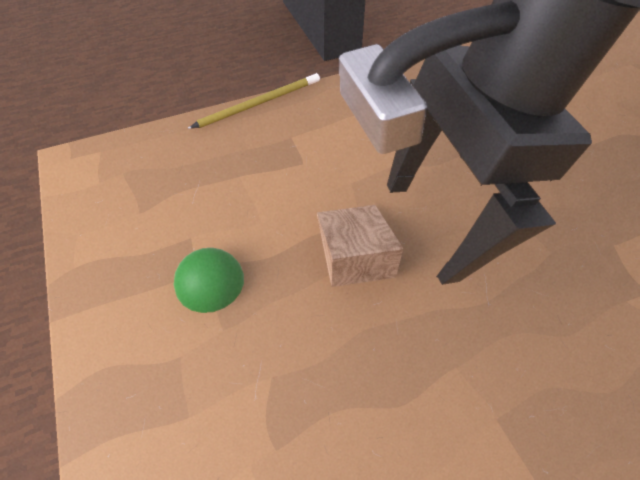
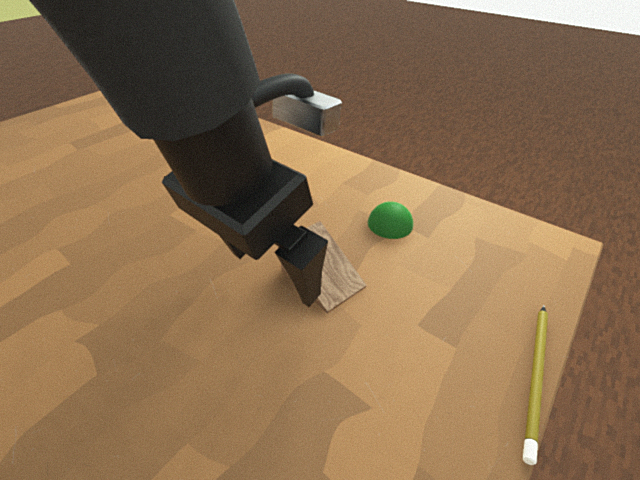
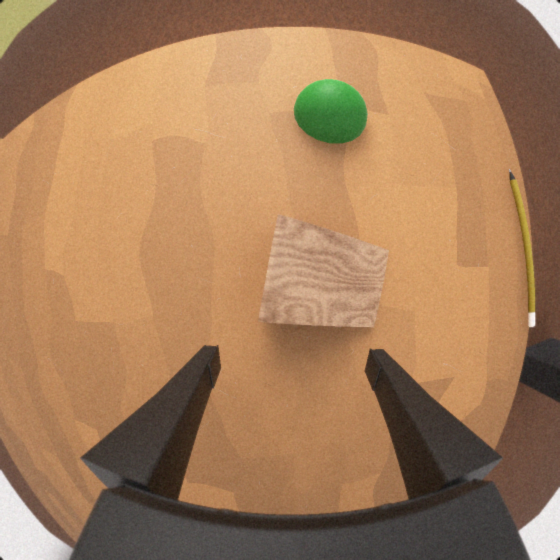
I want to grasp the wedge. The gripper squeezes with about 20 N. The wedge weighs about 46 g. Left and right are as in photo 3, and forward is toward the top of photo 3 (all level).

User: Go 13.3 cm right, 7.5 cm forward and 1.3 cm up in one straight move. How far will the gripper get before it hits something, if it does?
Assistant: About 3.1 cm
